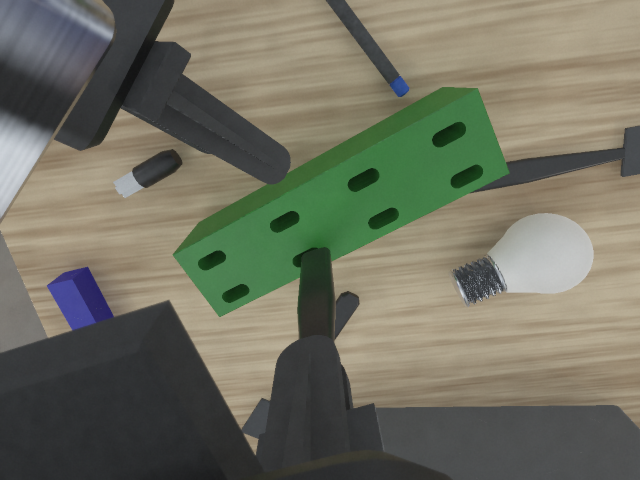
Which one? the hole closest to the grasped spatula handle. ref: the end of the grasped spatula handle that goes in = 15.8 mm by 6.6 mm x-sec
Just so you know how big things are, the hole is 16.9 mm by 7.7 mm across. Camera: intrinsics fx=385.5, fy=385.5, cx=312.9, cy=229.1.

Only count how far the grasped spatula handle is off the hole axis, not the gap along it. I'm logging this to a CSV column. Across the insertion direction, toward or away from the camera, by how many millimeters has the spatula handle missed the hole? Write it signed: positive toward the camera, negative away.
3.0
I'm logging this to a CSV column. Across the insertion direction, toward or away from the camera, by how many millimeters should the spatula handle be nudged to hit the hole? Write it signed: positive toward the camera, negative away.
-3.0
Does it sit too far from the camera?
No.
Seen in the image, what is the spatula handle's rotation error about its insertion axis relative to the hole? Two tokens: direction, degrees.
clockwise 10
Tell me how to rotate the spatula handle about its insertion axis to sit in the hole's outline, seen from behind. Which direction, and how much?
Counterclockwise, 10 degrees
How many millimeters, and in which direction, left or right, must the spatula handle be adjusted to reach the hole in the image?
4.9 mm, left
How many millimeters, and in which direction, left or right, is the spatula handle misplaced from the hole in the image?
4.9 mm, right
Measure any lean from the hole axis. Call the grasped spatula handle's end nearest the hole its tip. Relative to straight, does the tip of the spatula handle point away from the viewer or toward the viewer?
away
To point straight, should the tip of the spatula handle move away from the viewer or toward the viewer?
toward
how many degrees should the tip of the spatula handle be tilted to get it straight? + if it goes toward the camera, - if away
+3°
